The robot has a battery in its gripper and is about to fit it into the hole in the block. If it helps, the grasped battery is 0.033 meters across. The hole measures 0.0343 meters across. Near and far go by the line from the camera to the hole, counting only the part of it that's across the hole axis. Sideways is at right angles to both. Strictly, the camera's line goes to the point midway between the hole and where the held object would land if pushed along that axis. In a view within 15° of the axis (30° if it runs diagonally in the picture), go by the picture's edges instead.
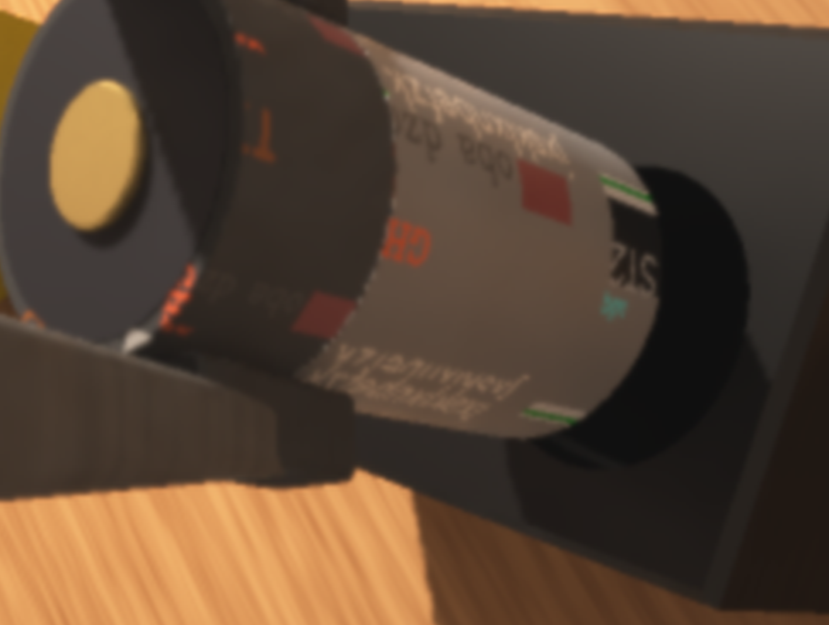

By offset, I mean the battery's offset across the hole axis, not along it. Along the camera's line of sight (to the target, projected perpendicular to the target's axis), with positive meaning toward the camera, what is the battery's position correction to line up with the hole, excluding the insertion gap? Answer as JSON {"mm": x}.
{"mm": 4.6}
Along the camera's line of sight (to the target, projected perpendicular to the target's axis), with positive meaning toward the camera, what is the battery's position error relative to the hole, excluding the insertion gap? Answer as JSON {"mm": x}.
{"mm": -4.6}
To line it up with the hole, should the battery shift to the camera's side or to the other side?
the camera's side
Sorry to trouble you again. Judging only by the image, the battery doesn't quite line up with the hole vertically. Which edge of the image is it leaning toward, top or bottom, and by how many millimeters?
Top, 0.8 mm
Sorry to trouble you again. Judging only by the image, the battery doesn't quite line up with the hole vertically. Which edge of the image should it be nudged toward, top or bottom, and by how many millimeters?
Bottom, 0.8 mm
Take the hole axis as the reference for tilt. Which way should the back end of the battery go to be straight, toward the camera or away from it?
Away from the camera, by 2°.
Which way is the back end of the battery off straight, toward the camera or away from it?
Toward the camera, by 2°.
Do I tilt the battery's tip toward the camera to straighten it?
Yes.
